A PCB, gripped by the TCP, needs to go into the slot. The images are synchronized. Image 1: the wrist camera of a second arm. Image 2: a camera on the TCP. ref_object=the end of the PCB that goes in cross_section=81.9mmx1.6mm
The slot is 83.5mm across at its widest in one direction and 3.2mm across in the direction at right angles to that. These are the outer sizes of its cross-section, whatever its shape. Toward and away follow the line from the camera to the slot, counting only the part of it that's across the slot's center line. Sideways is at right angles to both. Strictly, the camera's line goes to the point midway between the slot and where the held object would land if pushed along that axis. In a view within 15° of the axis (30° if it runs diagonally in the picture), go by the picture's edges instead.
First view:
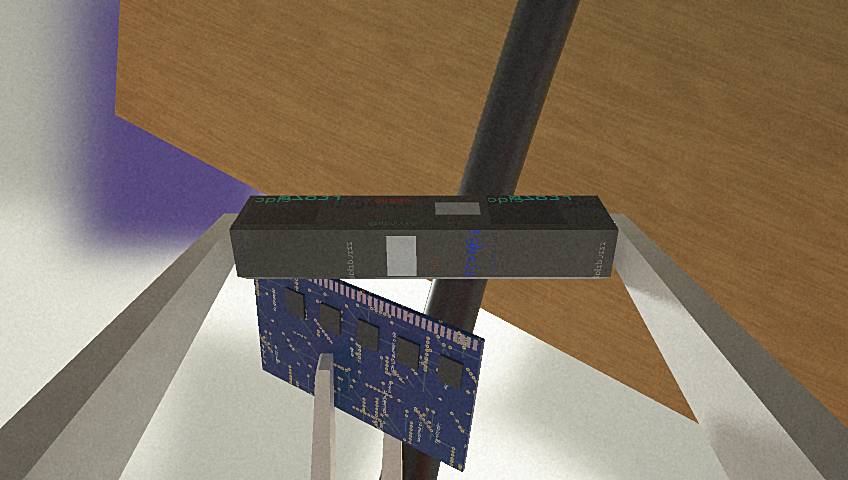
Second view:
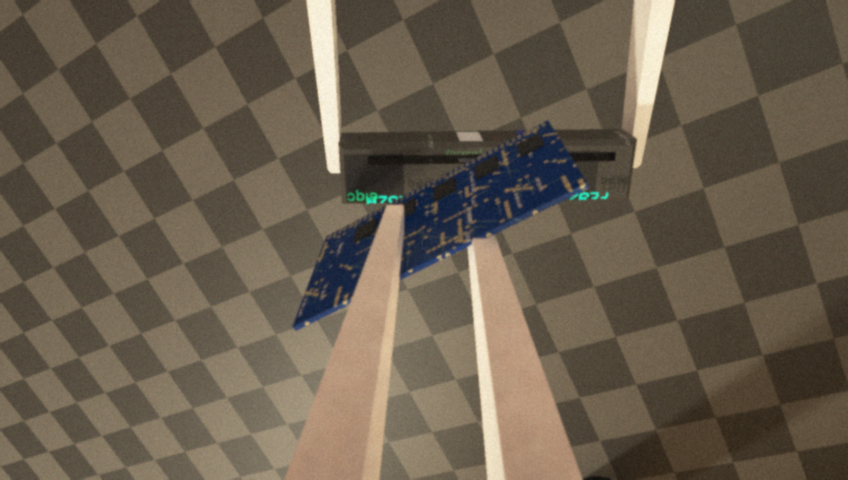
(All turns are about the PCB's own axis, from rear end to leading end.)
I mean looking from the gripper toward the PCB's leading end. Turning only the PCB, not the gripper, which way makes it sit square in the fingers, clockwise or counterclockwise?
clockwise
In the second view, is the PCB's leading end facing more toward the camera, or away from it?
away
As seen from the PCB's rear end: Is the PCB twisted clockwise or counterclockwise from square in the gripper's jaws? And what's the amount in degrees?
counterclockwise, 30°
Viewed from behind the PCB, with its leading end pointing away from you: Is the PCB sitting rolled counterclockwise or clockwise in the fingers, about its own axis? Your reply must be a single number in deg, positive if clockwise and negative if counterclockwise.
-30
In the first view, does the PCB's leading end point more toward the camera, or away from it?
toward
